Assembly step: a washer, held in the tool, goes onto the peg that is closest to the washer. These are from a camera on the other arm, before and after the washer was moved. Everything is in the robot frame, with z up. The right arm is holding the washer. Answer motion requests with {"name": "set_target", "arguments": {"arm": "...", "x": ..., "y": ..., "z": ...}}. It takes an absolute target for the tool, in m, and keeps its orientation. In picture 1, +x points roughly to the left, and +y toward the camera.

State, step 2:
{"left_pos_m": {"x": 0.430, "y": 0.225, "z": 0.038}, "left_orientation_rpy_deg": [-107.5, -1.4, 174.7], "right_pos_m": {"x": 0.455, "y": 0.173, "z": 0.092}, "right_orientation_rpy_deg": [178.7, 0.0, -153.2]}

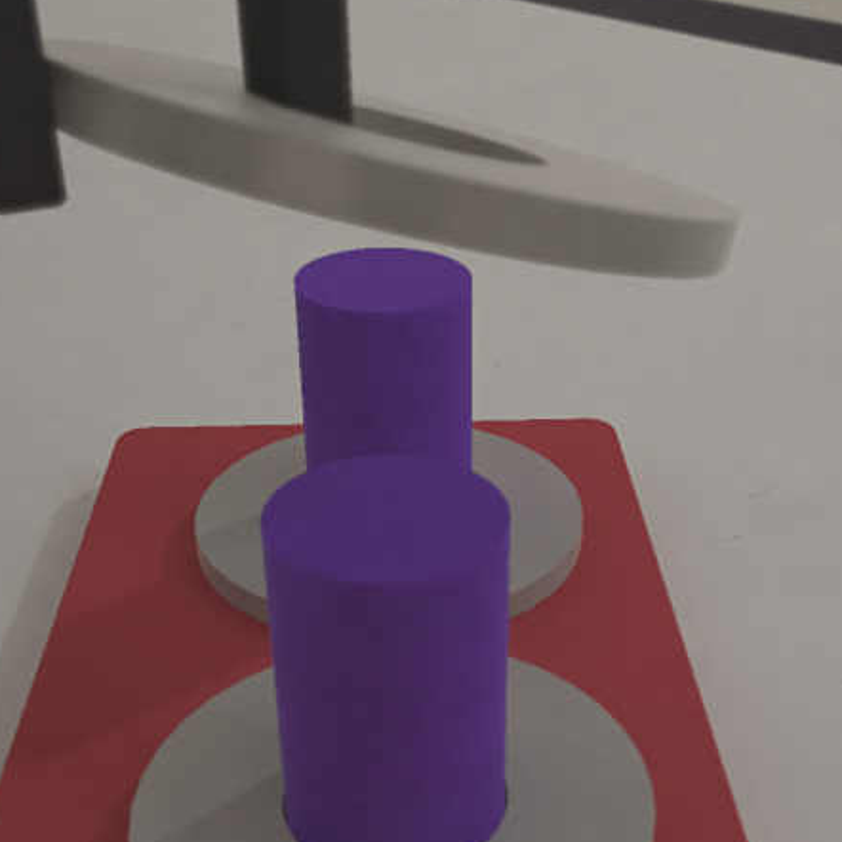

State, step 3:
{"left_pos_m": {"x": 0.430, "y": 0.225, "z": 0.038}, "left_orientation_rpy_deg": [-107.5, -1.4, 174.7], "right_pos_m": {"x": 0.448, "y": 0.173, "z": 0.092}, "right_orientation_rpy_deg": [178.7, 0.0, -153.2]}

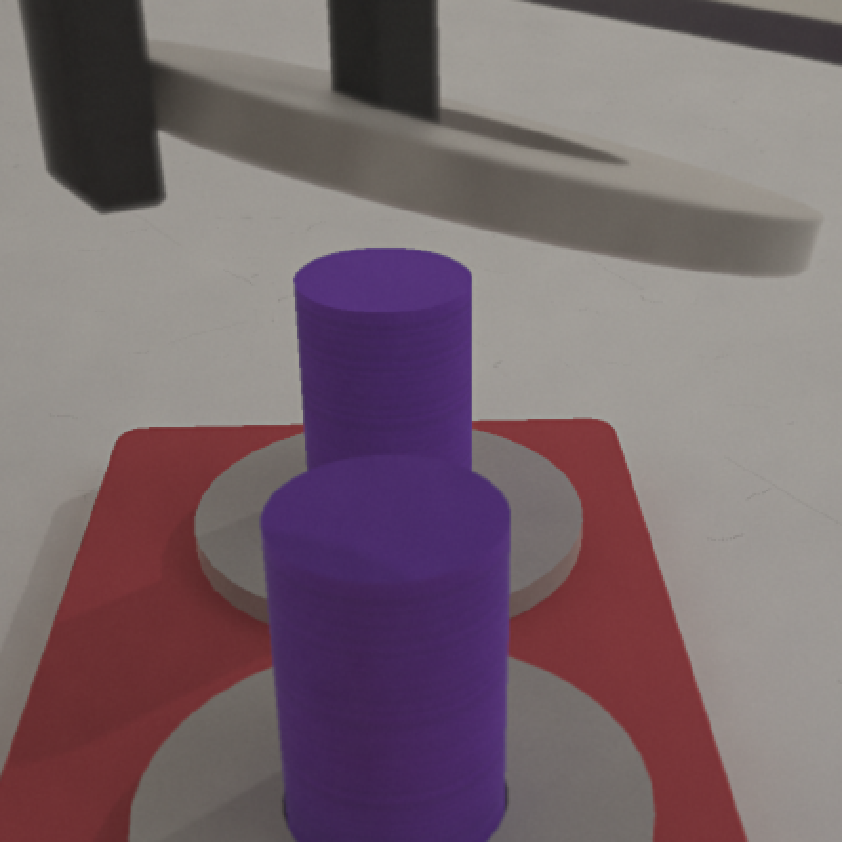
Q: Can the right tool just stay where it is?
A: {"name": "set_target", "arguments": {"arm": "right", "x": 0.448, "y": 0.173, "z": 0.092}}

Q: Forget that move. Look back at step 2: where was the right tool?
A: {"x": 0.455, "y": 0.173, "z": 0.092}
